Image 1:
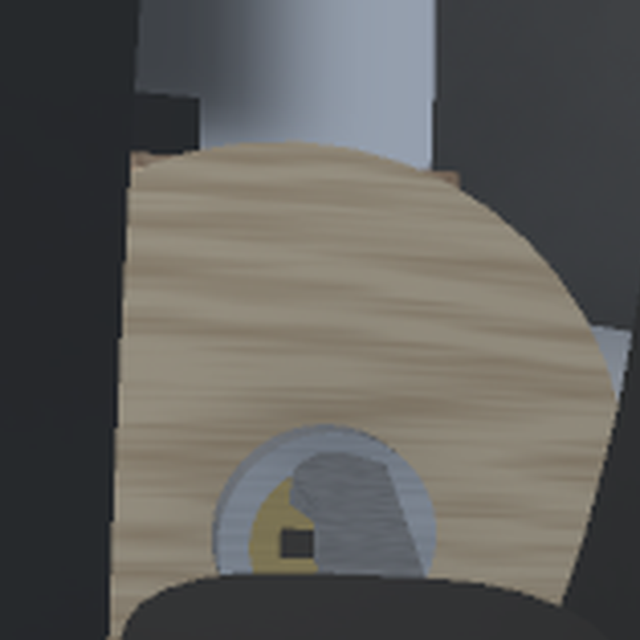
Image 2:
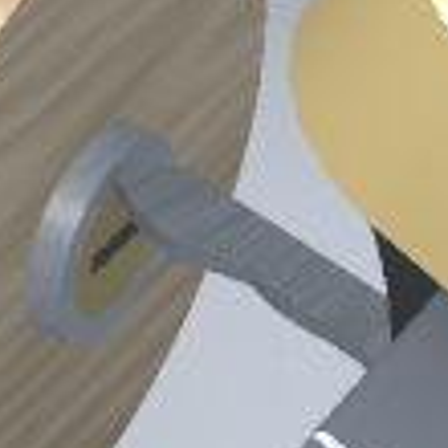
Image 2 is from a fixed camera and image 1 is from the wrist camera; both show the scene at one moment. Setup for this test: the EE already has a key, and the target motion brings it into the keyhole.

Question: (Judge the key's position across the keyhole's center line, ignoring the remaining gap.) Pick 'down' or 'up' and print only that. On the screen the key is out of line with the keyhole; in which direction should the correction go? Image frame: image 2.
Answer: down

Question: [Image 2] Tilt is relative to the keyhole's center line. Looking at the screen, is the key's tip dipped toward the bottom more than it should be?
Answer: No

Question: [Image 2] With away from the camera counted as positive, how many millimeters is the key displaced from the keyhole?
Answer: -5 mm

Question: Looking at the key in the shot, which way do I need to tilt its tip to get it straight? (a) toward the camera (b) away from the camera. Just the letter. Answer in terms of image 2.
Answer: a

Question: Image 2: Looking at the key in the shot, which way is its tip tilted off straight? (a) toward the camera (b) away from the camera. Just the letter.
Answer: b
